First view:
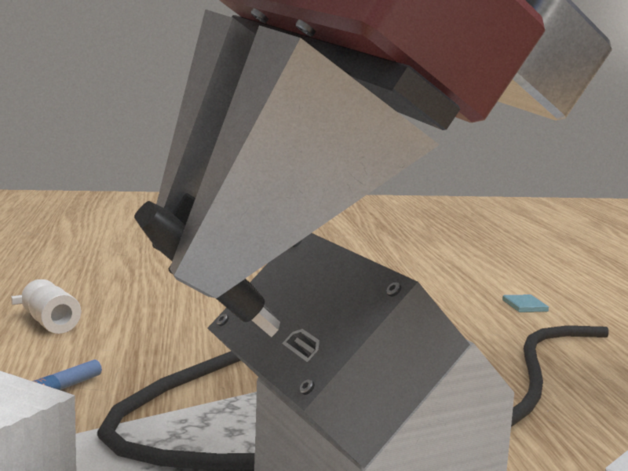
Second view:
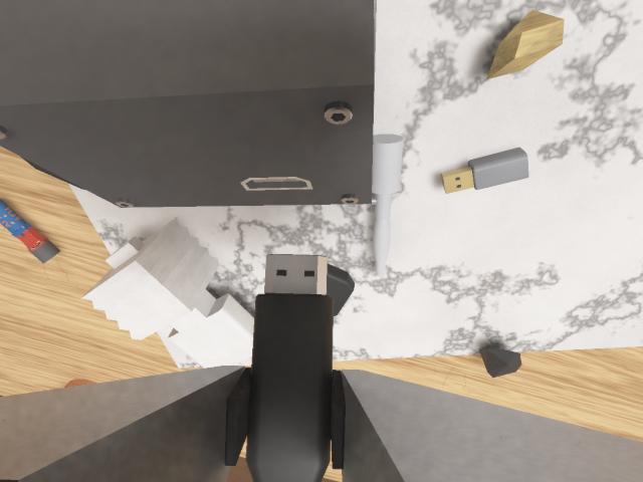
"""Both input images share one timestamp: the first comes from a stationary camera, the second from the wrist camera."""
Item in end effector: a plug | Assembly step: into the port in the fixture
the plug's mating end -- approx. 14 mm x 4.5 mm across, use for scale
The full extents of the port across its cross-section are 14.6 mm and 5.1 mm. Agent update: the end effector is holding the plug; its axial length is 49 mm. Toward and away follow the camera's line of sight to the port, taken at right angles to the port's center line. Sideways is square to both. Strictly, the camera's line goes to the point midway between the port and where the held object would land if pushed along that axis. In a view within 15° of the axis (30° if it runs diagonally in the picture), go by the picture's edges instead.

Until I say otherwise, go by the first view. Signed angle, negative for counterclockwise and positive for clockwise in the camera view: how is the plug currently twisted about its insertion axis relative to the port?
8°

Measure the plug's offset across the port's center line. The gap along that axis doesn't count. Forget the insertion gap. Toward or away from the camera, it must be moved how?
Away from the camera

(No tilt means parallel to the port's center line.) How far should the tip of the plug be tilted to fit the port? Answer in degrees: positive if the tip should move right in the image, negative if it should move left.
-4°

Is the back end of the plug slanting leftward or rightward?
It slants leftward.
